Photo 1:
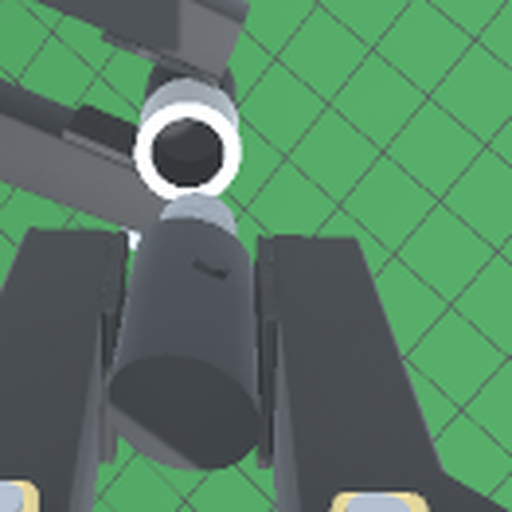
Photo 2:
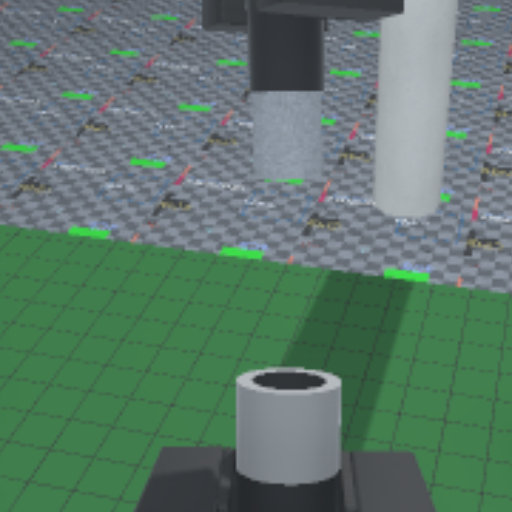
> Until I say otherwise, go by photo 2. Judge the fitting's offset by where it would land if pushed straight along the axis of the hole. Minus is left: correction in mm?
1 mm
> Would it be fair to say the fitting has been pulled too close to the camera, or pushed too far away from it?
pushed
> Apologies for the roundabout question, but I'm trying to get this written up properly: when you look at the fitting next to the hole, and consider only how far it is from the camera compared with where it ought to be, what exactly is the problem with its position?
It's too far from the camera
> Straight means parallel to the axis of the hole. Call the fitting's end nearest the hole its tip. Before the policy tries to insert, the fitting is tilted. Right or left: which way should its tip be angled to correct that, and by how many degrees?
Left, 2 degrees
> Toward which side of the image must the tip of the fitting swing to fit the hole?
Left
